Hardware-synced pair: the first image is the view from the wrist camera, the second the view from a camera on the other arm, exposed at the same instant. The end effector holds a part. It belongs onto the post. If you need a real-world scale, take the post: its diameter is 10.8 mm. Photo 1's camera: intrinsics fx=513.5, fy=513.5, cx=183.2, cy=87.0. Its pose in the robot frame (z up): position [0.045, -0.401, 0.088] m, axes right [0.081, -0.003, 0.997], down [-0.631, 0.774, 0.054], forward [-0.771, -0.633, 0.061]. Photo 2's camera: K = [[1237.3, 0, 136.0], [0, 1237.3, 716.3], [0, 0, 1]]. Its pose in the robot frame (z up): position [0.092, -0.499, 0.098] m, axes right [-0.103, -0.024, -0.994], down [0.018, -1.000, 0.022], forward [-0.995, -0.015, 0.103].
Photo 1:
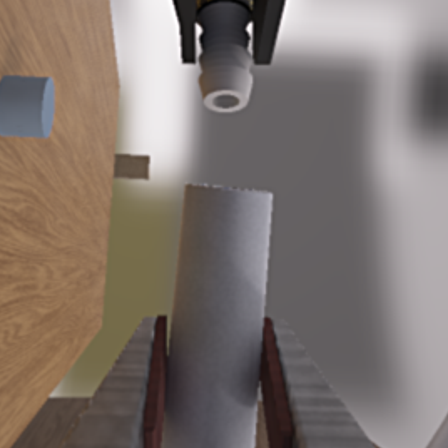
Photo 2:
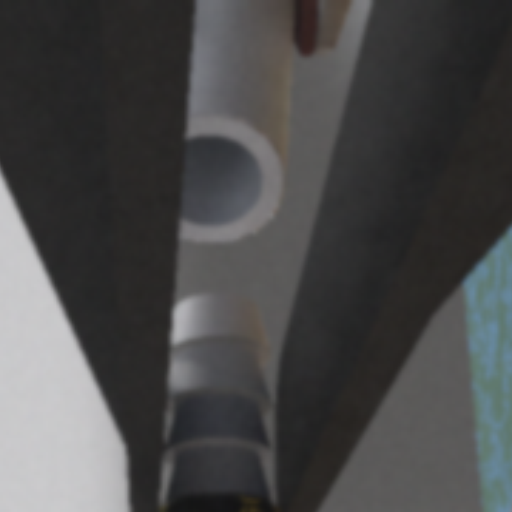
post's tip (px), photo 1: (225,101)
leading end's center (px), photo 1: (228,187)
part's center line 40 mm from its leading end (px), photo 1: (207,427)
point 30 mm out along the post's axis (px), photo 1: (229,262)
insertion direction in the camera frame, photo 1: [0.02, -0.85, 0.52]
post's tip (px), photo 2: (216,312)
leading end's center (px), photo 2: (209,182)
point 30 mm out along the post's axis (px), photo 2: (213,34)
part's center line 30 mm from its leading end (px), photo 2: (225,8)
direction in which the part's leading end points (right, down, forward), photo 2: [-0.09, 0.88, -0.47]
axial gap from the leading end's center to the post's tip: 16.0 mm
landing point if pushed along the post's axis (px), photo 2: (210,328)
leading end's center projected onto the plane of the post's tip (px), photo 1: (226,110)

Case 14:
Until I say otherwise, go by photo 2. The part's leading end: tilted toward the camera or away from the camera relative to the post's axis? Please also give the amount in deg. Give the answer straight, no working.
toward, 22 degrees

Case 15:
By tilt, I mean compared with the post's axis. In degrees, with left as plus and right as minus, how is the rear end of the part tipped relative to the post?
-4°

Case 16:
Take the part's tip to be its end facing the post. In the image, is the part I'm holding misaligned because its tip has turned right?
No

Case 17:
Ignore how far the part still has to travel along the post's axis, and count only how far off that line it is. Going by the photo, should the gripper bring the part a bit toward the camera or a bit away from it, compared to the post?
A bit toward the camera, 3.7 mm.
